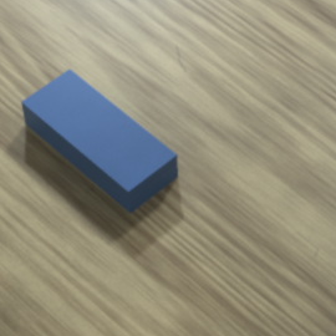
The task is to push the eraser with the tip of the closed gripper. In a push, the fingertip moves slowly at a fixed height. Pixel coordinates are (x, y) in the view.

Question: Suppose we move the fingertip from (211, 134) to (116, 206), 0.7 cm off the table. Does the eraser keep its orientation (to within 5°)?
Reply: No.
